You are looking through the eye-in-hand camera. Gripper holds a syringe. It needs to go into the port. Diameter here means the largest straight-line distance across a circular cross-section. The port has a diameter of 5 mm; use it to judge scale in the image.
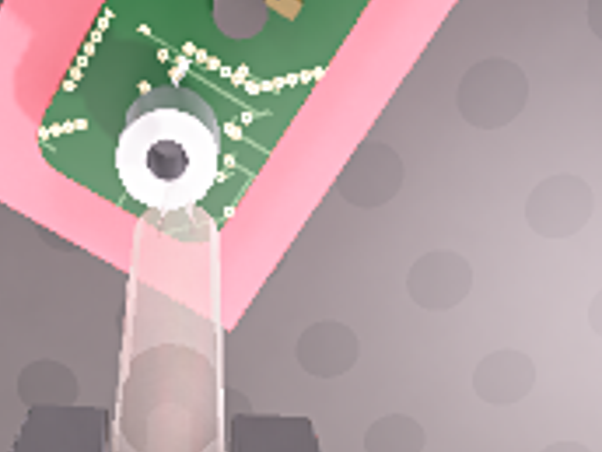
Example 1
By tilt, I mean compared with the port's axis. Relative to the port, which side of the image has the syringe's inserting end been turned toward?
Left
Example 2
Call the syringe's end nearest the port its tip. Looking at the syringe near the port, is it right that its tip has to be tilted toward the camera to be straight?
No
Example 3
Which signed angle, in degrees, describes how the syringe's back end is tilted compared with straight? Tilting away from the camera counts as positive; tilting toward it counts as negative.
+2°
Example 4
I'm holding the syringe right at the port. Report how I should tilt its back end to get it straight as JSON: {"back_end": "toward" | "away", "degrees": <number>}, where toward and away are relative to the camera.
{"back_end": "toward", "degrees": 2}
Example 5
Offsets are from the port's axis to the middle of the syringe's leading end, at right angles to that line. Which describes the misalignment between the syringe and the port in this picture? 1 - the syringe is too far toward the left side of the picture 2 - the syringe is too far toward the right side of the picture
2
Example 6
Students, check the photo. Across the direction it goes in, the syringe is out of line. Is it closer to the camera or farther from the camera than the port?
Farther
